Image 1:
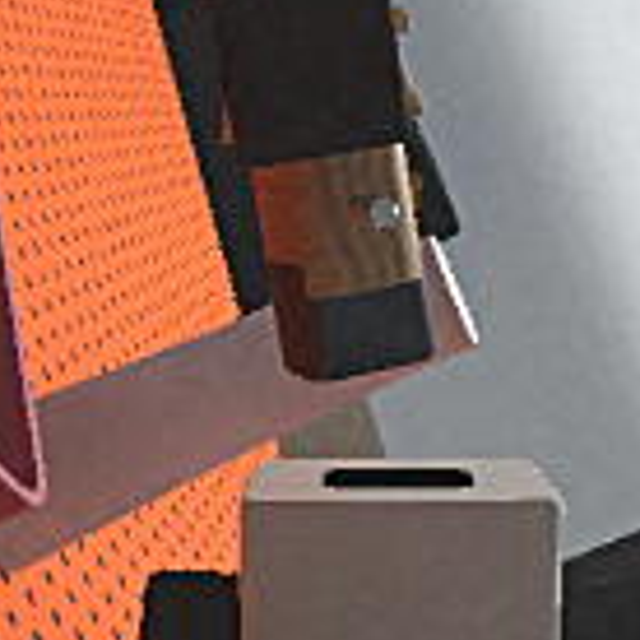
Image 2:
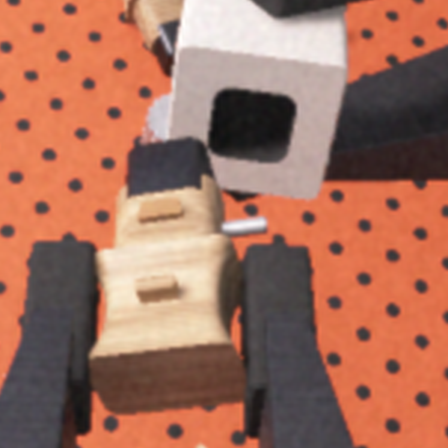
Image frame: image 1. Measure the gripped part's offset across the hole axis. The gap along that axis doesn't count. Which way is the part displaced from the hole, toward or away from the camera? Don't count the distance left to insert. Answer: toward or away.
away
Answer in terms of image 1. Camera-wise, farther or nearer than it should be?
Farther
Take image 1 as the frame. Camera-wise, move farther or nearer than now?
Nearer
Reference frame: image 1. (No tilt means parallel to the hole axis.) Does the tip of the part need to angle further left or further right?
Further left
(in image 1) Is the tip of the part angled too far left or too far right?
Too far right
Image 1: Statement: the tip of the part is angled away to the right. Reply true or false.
true
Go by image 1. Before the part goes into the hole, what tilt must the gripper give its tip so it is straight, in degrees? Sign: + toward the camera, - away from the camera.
+5.6°
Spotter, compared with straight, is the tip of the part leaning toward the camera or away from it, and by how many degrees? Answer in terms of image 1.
Away from the camera, 5.6°
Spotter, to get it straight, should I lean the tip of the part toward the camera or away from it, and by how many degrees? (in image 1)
Toward the camera, 5.6°
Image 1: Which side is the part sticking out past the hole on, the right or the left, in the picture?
left
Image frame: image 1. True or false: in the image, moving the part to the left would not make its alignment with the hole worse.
False
